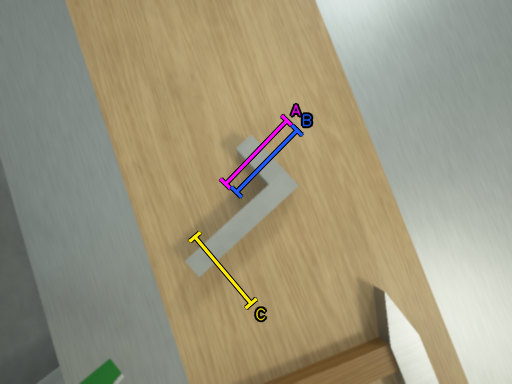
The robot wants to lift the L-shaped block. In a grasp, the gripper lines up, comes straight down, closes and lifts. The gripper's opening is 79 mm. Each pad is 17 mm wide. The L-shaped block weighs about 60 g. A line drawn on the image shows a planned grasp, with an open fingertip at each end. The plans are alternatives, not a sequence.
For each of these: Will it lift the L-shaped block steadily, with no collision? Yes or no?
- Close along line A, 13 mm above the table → Yes
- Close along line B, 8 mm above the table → Yes
